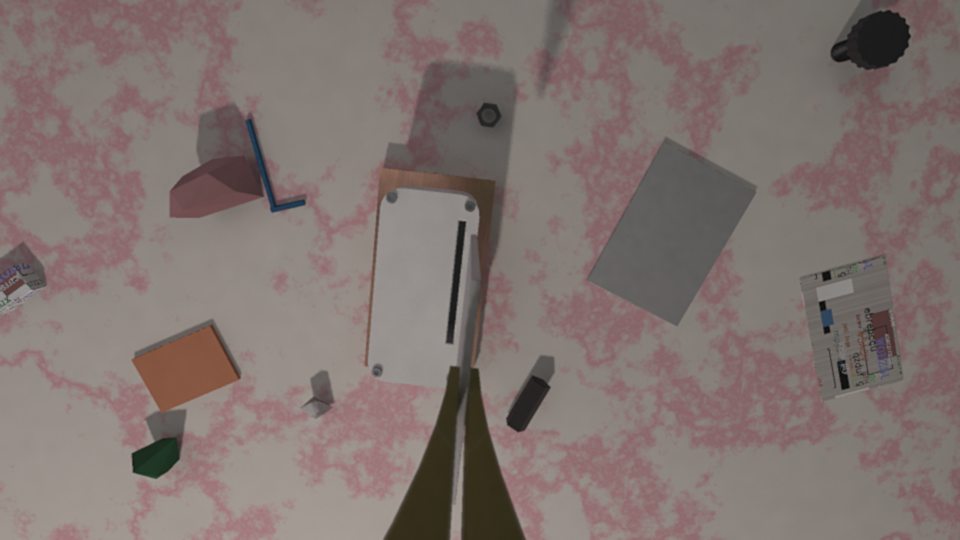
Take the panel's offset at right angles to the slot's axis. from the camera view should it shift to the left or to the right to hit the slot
to the left
